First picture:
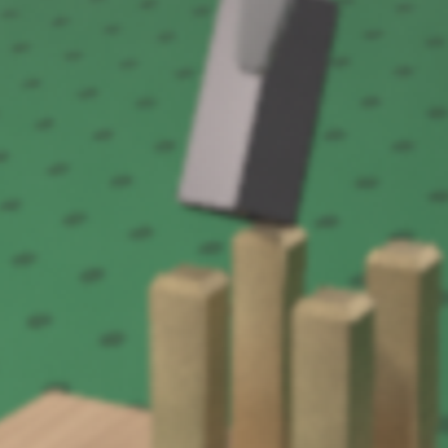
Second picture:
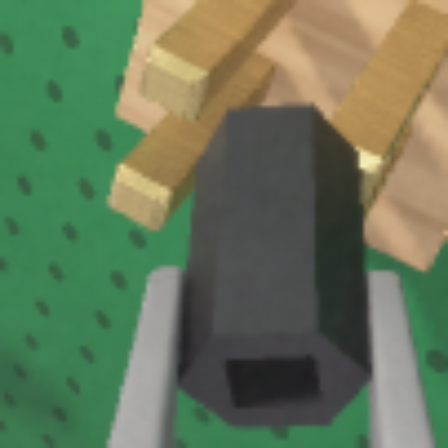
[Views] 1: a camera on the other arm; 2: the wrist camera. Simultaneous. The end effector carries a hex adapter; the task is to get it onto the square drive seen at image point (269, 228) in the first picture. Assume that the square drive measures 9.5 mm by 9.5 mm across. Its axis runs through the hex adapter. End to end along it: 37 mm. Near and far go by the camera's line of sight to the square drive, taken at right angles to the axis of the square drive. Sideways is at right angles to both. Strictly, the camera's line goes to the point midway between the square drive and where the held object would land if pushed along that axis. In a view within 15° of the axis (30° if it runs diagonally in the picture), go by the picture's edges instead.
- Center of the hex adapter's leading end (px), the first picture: (237, 216)
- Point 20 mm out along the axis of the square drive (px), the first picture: (270, 110)
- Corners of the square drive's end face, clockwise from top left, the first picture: (238, 231), (259, 219), (301, 225), (280, 237)
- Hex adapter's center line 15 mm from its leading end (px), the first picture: (256, 125)
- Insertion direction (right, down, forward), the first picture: [-0.01, 0.99, 0.14]
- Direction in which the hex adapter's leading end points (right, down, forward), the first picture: [-0.20, 0.96, -0.21]
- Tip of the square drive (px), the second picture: (338, 176)
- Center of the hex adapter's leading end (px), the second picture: (277, 156)
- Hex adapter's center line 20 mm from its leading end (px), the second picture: (275, 270)
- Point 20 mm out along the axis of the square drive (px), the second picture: (282, 266)
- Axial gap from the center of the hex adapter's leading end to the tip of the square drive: 3.9 mm
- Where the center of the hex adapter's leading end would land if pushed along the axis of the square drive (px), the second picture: (288, 141)
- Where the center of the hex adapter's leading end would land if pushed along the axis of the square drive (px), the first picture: (237, 240)

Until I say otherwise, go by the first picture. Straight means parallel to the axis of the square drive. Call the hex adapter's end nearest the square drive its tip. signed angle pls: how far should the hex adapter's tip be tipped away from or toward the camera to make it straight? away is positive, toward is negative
+20°

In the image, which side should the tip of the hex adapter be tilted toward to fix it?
Right

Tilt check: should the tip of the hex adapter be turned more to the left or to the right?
right

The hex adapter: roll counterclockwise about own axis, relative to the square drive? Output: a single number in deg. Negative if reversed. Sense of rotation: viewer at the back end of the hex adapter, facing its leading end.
21

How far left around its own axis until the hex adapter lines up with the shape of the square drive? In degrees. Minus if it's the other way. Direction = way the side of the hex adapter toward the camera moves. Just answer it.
21

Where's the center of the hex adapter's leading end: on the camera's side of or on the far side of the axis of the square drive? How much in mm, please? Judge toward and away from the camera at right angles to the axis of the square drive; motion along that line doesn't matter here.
6.5 mm to the camera's side

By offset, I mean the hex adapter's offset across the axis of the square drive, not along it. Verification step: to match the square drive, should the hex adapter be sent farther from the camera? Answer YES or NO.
YES

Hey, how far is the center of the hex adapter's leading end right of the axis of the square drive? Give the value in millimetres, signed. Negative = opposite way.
-5.3

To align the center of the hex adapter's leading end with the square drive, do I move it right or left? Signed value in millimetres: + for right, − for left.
5.3
